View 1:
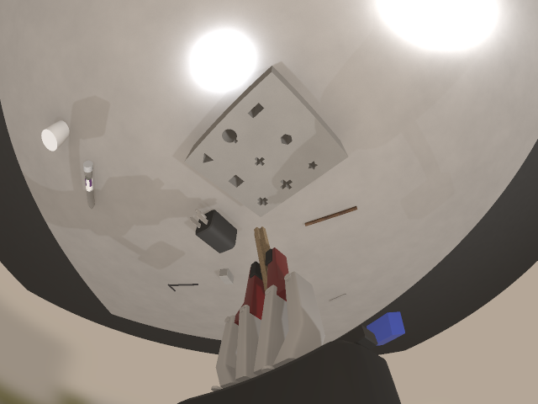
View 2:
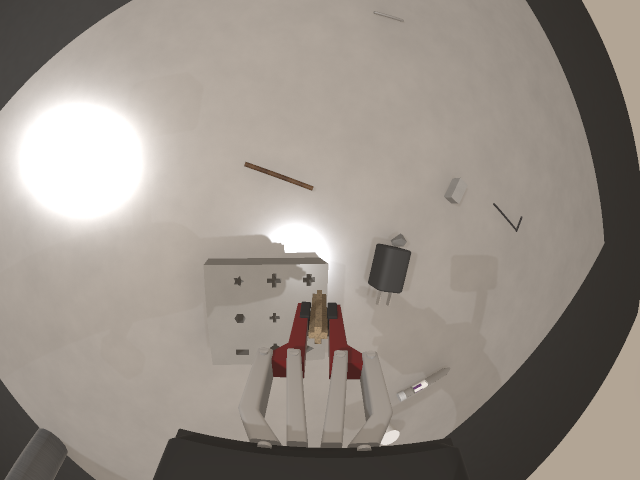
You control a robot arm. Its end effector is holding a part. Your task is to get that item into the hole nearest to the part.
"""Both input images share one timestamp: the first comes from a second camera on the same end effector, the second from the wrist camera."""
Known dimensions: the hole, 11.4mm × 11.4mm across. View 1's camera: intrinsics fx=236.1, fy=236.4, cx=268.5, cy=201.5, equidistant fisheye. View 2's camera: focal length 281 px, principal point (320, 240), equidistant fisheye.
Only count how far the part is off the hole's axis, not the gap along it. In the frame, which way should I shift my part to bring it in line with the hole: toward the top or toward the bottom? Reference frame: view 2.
top
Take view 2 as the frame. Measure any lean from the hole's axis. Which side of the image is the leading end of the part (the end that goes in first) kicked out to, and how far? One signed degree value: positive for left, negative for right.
-14.7°
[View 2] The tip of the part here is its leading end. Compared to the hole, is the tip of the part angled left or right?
Right.
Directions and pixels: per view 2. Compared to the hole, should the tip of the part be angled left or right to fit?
Left.
